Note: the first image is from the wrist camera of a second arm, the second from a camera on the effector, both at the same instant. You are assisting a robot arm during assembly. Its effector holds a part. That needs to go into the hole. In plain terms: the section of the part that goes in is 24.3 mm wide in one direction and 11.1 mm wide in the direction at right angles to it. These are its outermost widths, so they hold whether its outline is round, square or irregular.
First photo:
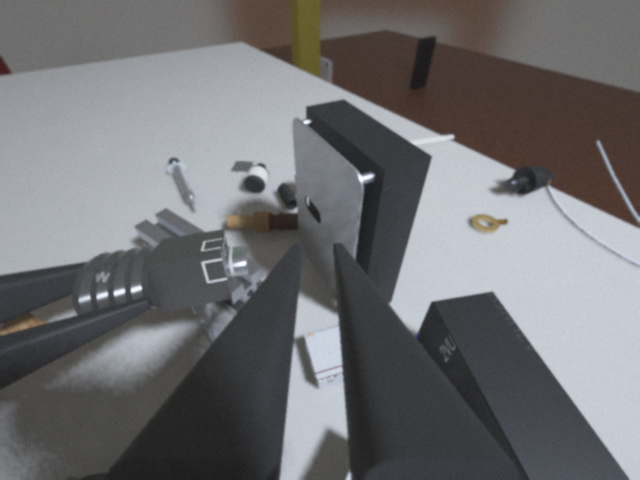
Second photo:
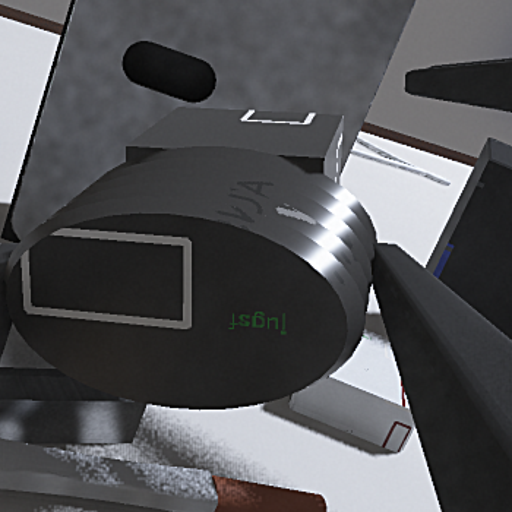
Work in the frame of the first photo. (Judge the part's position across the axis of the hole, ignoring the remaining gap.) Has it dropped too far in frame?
Yes

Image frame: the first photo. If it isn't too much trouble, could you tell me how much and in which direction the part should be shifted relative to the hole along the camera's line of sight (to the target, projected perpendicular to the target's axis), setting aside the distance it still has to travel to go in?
16.8 mm away from the camera

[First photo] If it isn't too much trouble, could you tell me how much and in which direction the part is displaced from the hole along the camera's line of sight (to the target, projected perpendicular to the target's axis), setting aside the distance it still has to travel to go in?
16.8 mm toward the camera

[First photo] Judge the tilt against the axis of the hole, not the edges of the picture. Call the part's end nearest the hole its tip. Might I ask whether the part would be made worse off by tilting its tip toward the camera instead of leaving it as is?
Yes

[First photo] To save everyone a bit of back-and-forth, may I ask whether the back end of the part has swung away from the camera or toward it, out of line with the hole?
Away

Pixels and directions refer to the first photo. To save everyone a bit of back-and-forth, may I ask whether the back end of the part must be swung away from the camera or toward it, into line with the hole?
Toward

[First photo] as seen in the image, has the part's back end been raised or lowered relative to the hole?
it's been raised.

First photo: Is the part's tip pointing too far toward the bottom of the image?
Yes
